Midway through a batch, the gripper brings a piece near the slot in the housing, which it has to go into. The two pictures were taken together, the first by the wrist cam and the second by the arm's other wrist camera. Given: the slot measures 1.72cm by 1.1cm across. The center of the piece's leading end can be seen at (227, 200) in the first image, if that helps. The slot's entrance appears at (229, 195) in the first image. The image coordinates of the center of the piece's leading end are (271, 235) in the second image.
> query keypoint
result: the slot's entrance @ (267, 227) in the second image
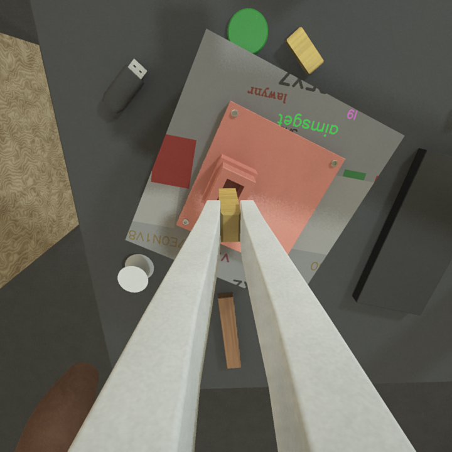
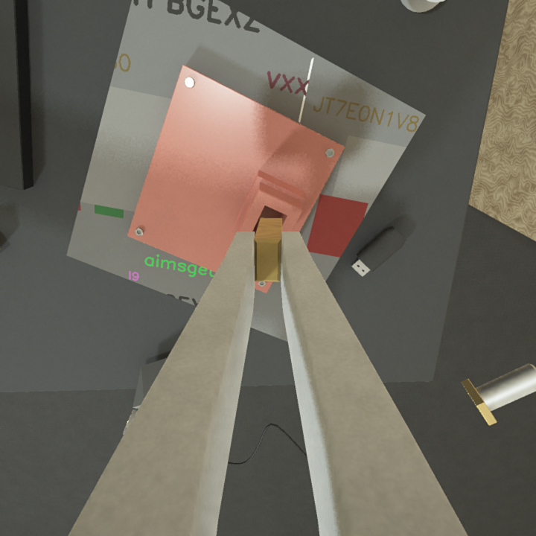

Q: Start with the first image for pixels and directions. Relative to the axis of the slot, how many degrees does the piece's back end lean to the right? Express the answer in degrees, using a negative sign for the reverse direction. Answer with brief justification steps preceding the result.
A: Tip at (227, 200)
30 mm back along its center line: (230, 224)
If it were straight, that would be at (227, 219)
The difference has a component of 2.7 px to the right
At about 2.17 px/mm, that's 2.7 / 2.17 = 1.2 mm
Its back end leans asin(1.2 / 30) = 2° that way, so its tip points to the left
Final answer: 2
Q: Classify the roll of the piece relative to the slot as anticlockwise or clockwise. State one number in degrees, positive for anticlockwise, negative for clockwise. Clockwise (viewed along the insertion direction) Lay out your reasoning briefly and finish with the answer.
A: Across its tip, its midline runs from (220, 200) to (233, 200)
Matched to the slot, that would run from (221, 198) to (232, 203)
So it's rolled about 25° anticlockwise
Final answer: 25
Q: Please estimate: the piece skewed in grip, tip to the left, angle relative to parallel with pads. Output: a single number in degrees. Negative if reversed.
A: 3
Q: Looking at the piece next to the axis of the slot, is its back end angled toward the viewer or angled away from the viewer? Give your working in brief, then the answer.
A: Tip at (227, 200)
30 mm back along its center line: (230, 224)
If it were straight, that would be at (227, 219)
The difference has a component of 5.4 px away from the viewer
At about 2.04 px/mm, that's 5.4 / 2.04 = 2.6 mm
Its back end leans asin(2.6 / 30) = 5° that way, so its tip points toward the viewer
Final answer: Away
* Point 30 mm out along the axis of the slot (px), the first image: (230, 212)
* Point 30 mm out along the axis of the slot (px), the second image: (267, 253)
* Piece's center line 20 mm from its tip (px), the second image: (269, 249)
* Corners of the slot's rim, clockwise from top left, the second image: (264, 205), (287, 215), (270, 248), (248, 238)
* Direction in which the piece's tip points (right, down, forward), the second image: [0.05, -0.35, 0.94]
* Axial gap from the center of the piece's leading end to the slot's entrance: 10.1 mm
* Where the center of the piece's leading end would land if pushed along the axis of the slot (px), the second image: (271, 227)
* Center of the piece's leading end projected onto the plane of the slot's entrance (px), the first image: (226, 195)
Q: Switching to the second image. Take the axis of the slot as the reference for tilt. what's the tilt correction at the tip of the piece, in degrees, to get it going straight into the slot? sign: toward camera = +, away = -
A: +5°
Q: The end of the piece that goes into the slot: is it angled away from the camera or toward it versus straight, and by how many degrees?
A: Away from the camera, 5°
